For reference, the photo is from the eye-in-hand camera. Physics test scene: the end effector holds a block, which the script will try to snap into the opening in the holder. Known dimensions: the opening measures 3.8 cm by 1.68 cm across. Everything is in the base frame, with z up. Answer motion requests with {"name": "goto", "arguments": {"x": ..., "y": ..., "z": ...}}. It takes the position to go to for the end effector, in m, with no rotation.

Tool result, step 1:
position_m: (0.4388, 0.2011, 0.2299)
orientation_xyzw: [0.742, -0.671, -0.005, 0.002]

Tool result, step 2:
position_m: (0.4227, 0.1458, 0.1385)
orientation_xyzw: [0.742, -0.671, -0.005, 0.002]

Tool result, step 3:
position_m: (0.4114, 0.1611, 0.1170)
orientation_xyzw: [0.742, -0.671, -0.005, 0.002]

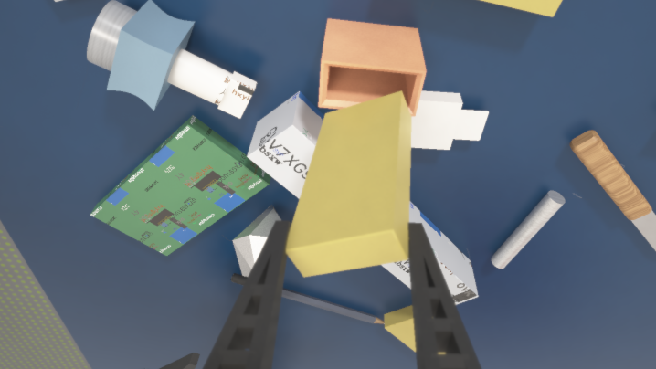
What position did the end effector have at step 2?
(0.4227, 0.1458, 0.1385)

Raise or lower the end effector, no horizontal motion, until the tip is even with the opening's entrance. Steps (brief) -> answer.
Now at (0.4114, 0.1611, 0.1170)
Move by (0.0000, 0.0000, -0.0098)
x: 0.4114 + 0.0000 = 0.4114
y: 0.1611 + 0.0000 = 0.1611
z: 0.1170 - 0.0098 = 0.1072
=> {"name": "goto", "arguments": {"x": 0.4114, "y": 0.1611, "z": 0.1072}}

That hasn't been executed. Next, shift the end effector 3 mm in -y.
{"name": "goto", "arguments": {"x": 0.4114, "y": 0.1581, "z": 0.1170}}
